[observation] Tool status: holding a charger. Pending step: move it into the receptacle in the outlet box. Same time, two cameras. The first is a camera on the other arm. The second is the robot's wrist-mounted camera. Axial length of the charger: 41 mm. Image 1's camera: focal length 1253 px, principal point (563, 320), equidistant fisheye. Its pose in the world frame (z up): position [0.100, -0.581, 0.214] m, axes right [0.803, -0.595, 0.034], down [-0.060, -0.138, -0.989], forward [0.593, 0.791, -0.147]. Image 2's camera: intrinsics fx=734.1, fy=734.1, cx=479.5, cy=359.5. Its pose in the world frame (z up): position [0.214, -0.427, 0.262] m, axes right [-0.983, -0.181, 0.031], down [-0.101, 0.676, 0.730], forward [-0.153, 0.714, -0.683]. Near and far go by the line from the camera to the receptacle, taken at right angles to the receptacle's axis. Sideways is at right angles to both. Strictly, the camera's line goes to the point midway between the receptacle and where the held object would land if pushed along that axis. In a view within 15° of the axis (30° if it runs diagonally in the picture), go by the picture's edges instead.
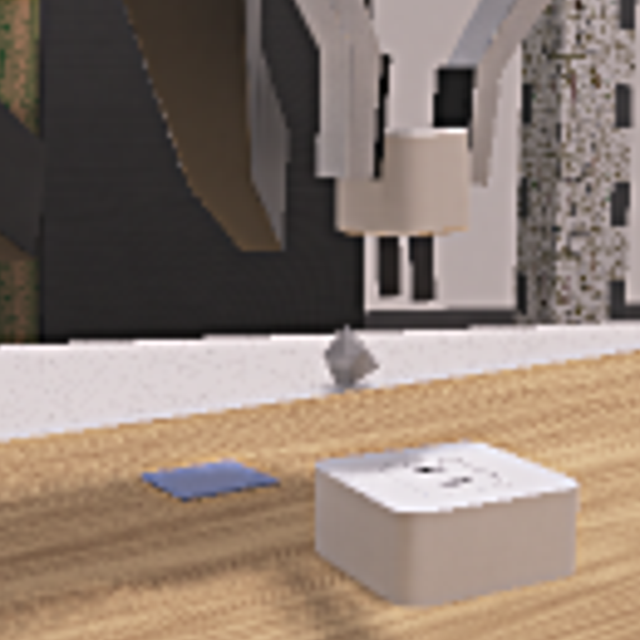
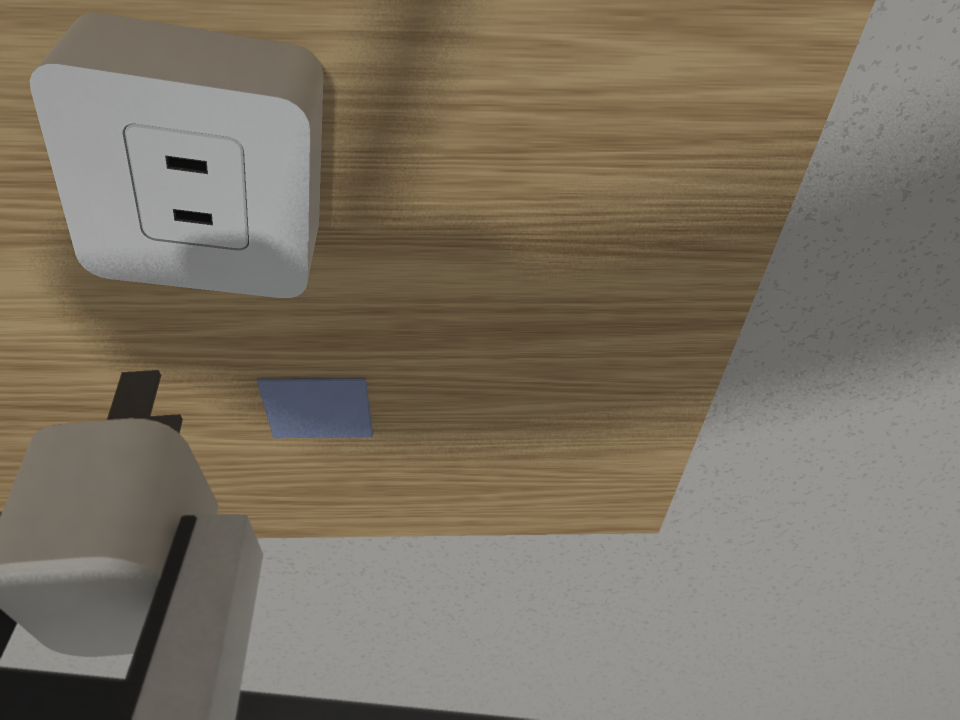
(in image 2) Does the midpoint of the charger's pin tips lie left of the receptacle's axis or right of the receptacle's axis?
right
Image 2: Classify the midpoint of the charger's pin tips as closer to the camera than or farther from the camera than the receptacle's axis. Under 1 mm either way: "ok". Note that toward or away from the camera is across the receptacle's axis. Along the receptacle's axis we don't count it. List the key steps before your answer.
Image 2: tip at (154, 395), receptacle at (190, 191)
Image 1: tip at (406, 299), receptacle at (442, 475)
Let g be the gap along the axis, d the offset away from image 2's camera, and s the offset to the right in image 2
s ≈ 6.9 mm
In image 2 it looks 36.4 mm out along the axis: 0.62 g + 0.78 d - 0.03 s = 36.4
In image 1 it looks 42.8 mm out along the axis: 0.96 g + 0.27 d - 0.05 s = 42.8
Solving: g = 40.9 mm, d = 14.4 mm
So: farther
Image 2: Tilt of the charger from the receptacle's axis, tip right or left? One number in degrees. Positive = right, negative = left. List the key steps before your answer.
Tip at (154, 395)
30 mm back along its center line: (113, 545)
If it were straight, that would be at (101, 543)
The difference has a component of 12.4 px right
At about 7.01 px/mm, that's 12.4 / 7.01 = 1.8 mm
Its back end leans asin(1.8 / 30) = 3° that way, so its tip points left
So: -3
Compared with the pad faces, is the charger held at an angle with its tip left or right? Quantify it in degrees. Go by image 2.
left, 6°
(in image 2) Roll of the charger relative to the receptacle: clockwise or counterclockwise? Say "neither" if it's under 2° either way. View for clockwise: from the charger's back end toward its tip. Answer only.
counterclockwise
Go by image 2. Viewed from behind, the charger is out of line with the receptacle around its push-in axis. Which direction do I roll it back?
Clockwise
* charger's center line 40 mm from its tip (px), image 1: (400, 135)
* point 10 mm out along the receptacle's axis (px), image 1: (443, 435)
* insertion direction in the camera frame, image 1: [-0.03, 0.99, 0.15]
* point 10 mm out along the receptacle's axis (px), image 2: (177, 221)
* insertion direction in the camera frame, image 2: [-0.03, -0.73, 0.68]
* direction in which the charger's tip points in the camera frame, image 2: [-0.09, -0.74, 0.66]
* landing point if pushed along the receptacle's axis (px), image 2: (204, 253)
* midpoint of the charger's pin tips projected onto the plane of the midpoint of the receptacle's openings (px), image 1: (404, 461)
